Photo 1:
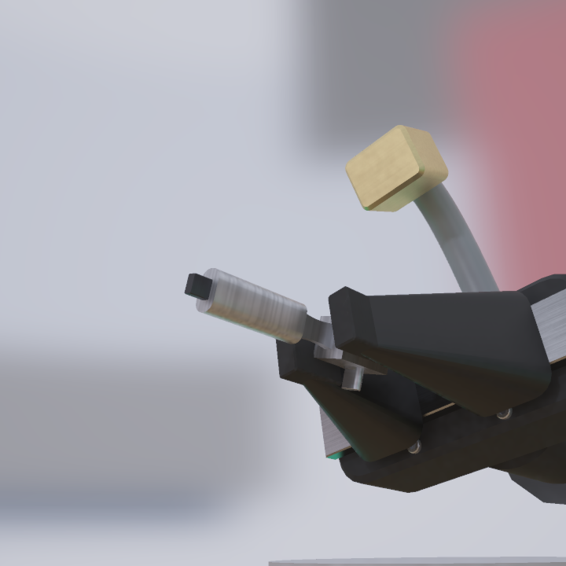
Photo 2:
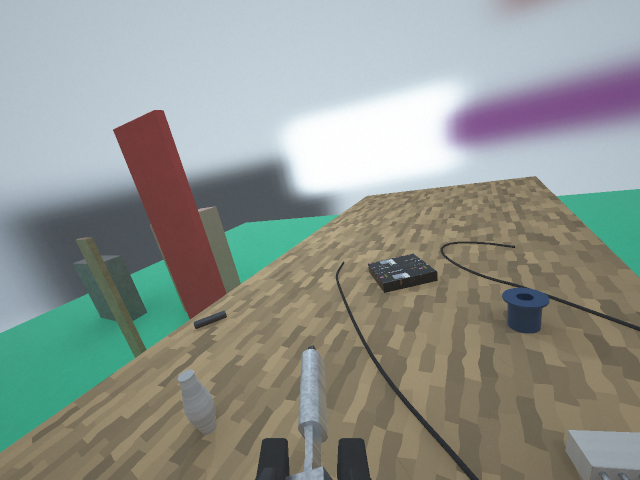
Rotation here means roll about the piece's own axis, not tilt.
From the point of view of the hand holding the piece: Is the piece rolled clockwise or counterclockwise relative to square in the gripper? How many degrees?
counterclockwise, 25°
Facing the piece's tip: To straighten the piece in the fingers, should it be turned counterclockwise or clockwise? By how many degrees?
counterclockwise, 25°
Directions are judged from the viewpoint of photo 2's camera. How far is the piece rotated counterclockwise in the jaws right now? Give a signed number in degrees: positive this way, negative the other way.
25
